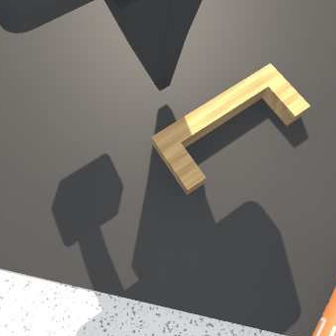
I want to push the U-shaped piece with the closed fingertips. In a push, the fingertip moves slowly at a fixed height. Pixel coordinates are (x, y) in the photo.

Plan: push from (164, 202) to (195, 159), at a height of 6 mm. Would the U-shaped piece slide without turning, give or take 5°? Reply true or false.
true
